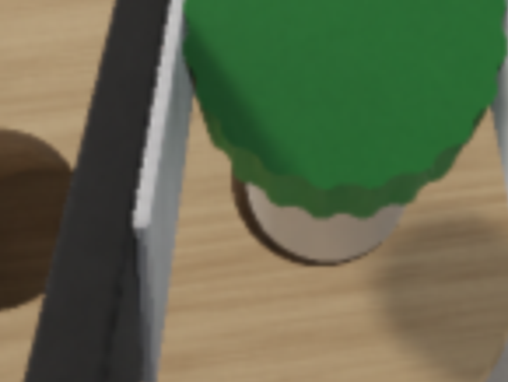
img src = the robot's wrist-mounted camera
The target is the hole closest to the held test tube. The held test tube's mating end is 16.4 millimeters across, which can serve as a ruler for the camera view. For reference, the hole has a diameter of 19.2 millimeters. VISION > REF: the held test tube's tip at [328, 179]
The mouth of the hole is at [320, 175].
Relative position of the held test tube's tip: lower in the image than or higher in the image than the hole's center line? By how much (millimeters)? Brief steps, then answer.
Lower end at [328, 179], hole at [320, 175]
Gap along the axis ≈ 9.8 mm
Pushed straight in, it lands at [327, 193]
Its miss has a component of 17.7 px down in the image
Scale that way ≈ 9.42 px/mm
Offset = 17.7 / 9.42 = 1.9 mm
Final answer: 1.9 mm lower

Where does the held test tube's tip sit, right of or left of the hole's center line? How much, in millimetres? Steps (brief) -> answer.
Lower end at [328, 179], hole at [320, 175]
Gap along the axis ≈ 9.8 mm
Pushed straight in, it lands at [327, 193]
Its miss has a component of 6.6 px right
Scale that way ≈ 9.4 px/mm
Offset = 6.6 / 9.4 = 0.7 mm
Final answer: 0.7 mm right
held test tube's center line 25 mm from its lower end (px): [333, 135]
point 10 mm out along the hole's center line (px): [321, 160]
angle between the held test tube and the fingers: 42°
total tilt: 0°
